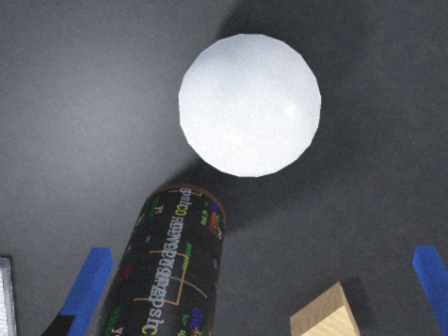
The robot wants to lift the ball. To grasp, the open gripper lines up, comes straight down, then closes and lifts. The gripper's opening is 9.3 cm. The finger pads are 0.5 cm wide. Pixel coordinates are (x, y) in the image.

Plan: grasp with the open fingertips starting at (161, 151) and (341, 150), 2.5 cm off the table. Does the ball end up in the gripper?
No.
